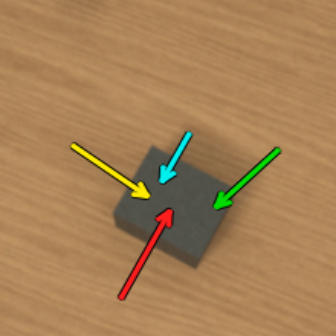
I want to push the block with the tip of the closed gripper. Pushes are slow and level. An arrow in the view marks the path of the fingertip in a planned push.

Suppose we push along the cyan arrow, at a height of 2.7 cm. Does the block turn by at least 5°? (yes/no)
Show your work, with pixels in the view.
The push goes from [188, 134] to [162, 180].
In the view, it goes mostly down.
The center of mass is at [174, 208]. Projected to the push's height, it's at [174, 203].
The push's line passes left of the center of mass.
Pushing down, left of the center of mass, turns it counterclockwise.
Answer: yes
